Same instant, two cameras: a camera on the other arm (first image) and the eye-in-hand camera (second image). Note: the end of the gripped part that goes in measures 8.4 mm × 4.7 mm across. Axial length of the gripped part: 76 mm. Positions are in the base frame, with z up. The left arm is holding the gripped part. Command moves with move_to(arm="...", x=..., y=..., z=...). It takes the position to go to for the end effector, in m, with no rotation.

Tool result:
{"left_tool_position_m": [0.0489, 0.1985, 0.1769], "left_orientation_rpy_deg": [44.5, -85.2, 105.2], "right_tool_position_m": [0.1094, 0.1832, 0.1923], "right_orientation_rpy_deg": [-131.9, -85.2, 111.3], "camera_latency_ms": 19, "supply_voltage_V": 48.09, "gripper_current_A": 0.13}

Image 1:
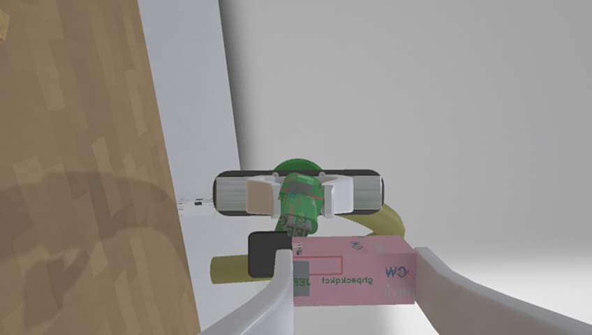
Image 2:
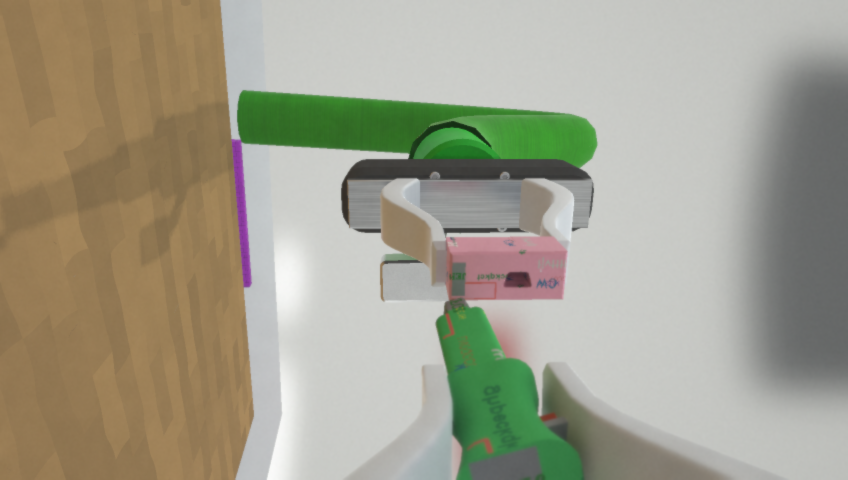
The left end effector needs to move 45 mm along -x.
move_to(arm="left", x=0.0039, y=0.1985, z=0.1769)

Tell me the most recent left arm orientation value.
[44.5, -85.2, 105.2]
